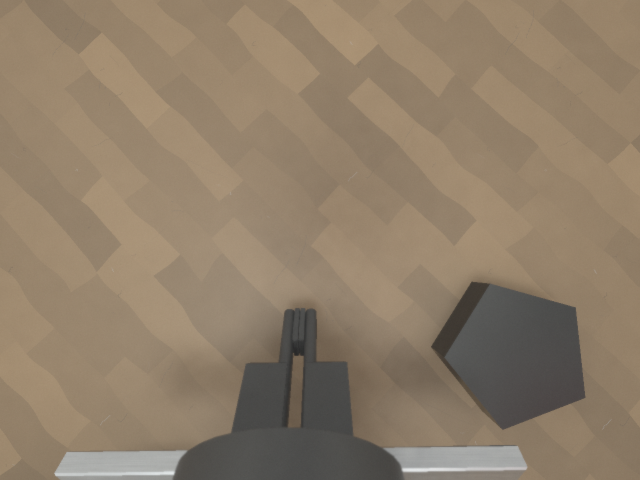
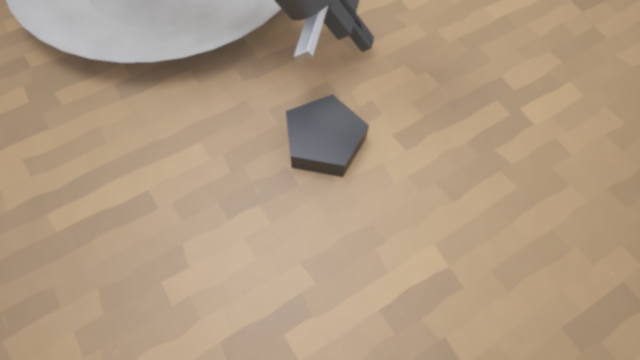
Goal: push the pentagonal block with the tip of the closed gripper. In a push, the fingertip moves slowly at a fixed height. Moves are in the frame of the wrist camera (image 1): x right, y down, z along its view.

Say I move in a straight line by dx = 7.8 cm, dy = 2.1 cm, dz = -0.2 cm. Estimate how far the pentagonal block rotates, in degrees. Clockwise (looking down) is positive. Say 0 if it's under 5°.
-19
